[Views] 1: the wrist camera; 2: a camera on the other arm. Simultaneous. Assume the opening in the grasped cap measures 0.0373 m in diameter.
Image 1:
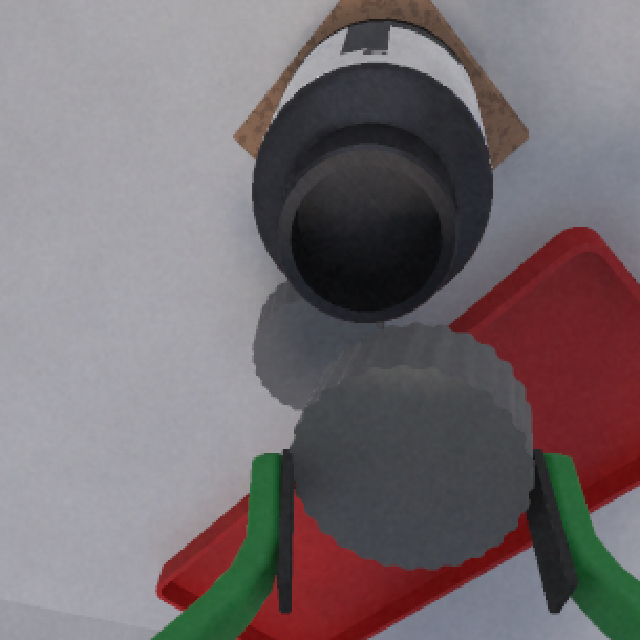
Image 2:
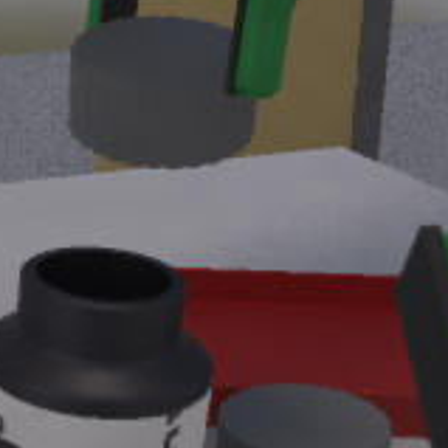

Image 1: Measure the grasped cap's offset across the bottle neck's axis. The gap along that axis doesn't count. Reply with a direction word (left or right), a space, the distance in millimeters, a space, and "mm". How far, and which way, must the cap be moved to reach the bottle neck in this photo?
left 12 mm
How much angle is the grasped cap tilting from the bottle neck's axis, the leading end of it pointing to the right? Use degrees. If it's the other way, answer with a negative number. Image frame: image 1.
8
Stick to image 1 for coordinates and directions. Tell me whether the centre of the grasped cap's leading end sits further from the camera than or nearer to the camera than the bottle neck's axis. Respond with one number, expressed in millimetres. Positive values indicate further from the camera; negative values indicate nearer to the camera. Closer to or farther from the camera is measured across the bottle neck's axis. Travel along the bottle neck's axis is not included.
23
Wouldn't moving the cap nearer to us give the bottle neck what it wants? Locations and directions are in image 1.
Yes
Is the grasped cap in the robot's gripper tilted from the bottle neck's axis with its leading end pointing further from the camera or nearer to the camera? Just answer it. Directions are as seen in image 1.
Further
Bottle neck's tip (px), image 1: (365, 244)
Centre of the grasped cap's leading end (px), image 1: (418, 427)
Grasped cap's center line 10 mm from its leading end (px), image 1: (411, 454)
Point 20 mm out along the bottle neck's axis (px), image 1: (359, 294)
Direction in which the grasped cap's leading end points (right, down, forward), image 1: [0.24, -0.57, 0.79]
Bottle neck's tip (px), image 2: (103, 274)
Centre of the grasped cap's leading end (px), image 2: (160, 125)
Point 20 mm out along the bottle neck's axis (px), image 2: (113, 187)
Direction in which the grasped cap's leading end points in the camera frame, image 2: [0.00, 0.82, 0.57]
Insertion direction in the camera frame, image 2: [-0.06, 0.92, 0.38]
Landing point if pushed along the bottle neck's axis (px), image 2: (146, 241)
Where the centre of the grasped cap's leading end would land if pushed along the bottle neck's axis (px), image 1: (417, 345)
